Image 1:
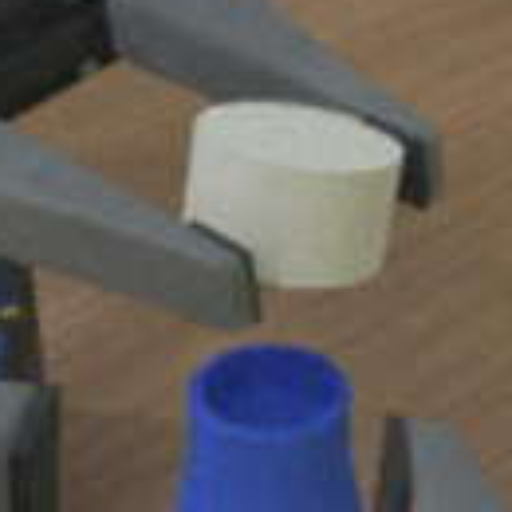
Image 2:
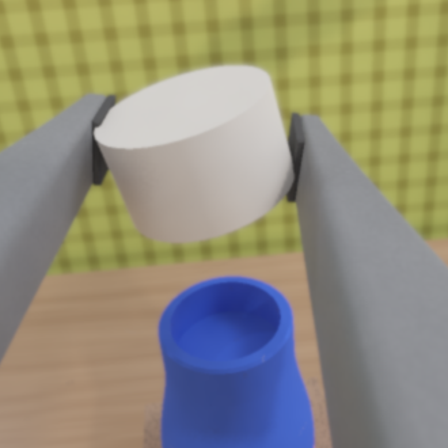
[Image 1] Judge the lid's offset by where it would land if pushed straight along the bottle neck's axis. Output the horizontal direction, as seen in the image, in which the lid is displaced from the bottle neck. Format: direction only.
right
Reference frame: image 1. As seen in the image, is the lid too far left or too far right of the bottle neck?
Too far right
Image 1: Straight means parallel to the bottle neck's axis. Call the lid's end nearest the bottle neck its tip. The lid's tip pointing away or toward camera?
toward
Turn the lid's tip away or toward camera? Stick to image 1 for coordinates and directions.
away
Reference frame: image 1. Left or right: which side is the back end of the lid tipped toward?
Right
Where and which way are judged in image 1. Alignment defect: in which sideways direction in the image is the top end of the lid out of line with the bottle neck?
Right
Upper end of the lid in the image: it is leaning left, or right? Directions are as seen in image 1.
right
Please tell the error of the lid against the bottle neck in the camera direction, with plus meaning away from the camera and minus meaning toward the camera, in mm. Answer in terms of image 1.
-2.4 mm
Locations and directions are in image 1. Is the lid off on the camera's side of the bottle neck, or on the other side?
the camera's side
